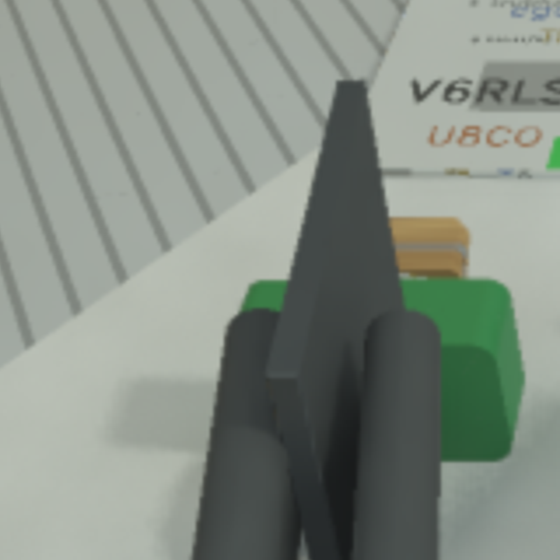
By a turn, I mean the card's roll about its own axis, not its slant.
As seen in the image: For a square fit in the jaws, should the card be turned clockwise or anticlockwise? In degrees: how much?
7° clockwise
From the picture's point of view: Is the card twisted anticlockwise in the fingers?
yes
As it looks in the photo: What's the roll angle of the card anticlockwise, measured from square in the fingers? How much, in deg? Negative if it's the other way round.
7
